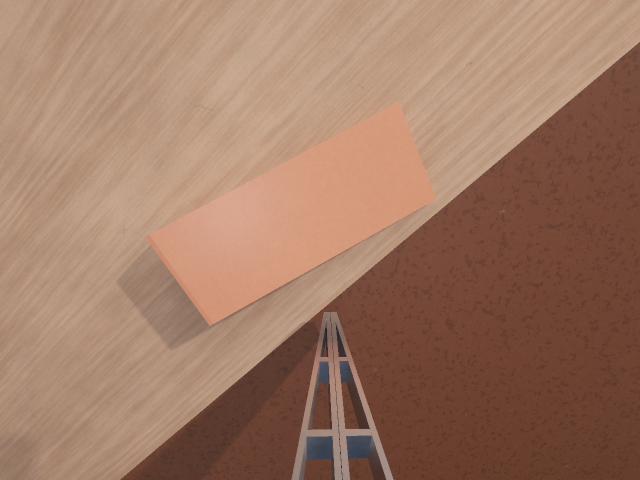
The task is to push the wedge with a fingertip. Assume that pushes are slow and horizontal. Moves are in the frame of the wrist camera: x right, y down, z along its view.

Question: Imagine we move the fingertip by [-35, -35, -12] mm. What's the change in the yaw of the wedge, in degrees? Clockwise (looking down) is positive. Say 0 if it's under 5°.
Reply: 17

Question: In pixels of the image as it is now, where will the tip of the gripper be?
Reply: [256, 254]

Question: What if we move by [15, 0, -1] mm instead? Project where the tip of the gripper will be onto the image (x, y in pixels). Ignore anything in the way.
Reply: [358, 322]
